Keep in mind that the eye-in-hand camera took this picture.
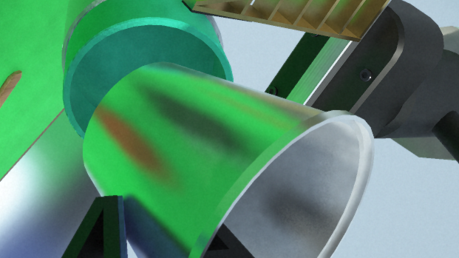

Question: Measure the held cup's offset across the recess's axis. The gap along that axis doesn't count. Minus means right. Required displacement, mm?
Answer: -3 mm
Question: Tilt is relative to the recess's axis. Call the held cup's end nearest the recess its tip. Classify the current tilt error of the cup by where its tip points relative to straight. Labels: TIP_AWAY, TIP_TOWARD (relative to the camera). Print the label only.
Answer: TIP_TOWARD
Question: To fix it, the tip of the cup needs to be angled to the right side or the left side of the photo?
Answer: It needs to be angled to the right side.
